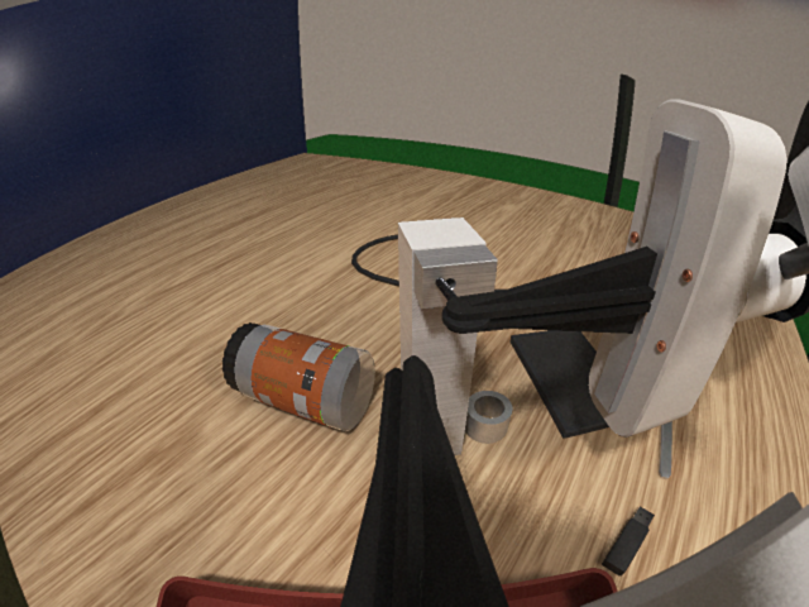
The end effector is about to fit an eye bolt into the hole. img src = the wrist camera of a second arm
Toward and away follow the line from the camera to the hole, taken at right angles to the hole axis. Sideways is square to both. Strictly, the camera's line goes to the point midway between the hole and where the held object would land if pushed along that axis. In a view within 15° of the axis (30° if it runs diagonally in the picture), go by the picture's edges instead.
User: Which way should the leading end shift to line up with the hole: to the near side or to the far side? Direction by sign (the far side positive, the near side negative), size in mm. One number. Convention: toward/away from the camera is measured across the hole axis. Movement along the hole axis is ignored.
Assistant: 3.7

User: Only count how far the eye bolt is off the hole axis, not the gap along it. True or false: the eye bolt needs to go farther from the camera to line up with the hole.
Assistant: True

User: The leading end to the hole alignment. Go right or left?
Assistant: Right

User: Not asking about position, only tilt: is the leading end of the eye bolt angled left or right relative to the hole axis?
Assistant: Left

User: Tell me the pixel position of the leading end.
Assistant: [439, 281]

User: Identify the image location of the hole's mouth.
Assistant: [449, 284]

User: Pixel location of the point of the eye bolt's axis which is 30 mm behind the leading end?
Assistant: [471, 323]

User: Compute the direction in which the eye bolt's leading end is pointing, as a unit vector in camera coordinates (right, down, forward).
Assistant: [-0.29, -0.51, 0.81]

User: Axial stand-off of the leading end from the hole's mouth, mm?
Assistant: 0.3 mm

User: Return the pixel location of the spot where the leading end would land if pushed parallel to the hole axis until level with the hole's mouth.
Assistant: [439, 281]

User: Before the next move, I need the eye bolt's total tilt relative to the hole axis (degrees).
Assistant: 5°
